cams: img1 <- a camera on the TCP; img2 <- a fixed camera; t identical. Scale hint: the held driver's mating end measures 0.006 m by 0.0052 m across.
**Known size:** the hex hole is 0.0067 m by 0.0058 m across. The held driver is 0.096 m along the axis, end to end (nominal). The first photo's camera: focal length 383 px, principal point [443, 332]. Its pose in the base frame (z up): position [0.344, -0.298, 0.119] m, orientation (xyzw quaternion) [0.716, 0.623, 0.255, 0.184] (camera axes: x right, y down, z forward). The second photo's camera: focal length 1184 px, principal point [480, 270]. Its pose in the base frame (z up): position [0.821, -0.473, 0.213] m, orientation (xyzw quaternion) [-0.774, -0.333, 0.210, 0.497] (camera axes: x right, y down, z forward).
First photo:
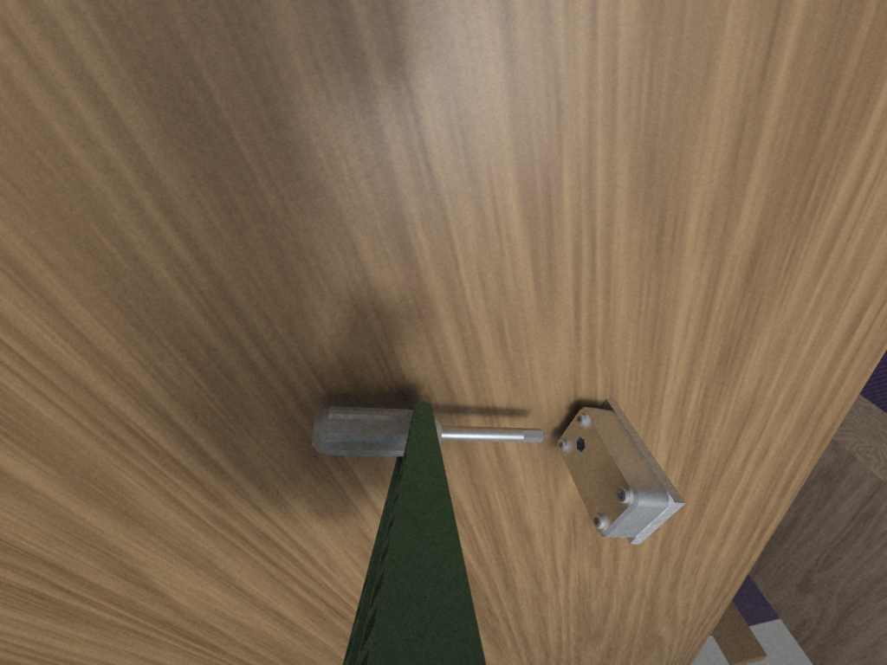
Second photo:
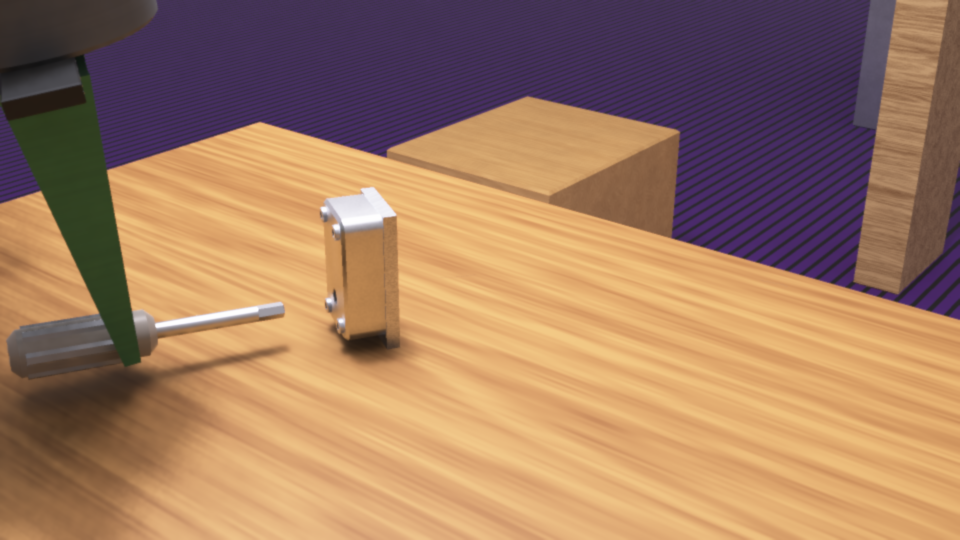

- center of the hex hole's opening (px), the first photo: [580, 444]
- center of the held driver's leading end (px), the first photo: [541, 435]
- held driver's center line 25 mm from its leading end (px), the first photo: [488, 434]
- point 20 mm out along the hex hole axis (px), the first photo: [541, 440]
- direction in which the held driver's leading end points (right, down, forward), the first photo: [0.96, 0.09, 0.26]
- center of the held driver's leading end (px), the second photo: [283, 309]
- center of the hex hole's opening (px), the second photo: [334, 296]
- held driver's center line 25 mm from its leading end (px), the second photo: [216, 320]
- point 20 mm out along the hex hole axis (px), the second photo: [282, 304]
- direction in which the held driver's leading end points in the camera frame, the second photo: [0.90, -0.15, 0.40]
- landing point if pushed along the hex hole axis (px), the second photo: [334, 301]
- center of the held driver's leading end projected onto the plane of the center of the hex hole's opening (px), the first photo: [578, 439]
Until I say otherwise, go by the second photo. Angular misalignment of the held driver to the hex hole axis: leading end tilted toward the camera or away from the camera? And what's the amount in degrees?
5 degrees away
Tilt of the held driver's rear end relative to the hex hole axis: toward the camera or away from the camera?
toward
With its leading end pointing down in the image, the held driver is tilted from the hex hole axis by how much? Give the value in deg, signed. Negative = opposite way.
-1
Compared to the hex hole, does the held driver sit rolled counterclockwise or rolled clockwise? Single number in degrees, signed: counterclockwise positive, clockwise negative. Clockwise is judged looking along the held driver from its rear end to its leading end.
0
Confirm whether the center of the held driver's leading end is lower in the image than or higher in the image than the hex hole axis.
lower
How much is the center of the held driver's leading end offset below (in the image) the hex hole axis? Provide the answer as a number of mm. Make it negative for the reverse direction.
+2.0
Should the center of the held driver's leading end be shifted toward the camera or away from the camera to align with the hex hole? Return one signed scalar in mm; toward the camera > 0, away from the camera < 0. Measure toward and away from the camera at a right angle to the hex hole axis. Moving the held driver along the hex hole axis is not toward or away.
+1.6
